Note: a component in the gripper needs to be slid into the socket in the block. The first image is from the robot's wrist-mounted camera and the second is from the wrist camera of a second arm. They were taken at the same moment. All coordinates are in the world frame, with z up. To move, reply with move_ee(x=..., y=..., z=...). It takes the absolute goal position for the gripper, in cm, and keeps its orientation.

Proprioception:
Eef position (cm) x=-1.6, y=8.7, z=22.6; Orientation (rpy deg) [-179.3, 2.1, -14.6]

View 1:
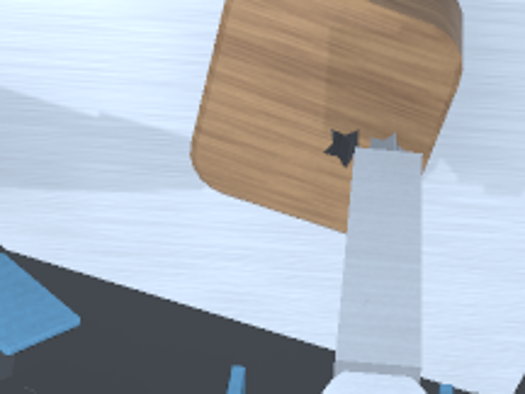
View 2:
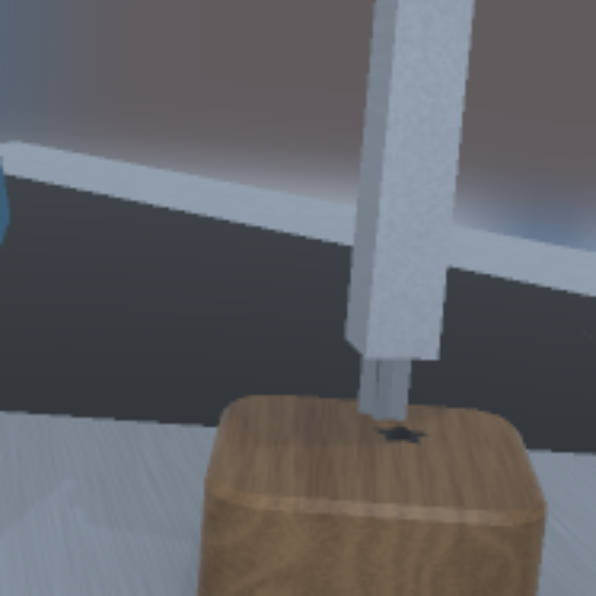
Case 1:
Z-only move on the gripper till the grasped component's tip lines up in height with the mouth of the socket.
move_ee(x=-1.6, y=8.7, z=22.6)
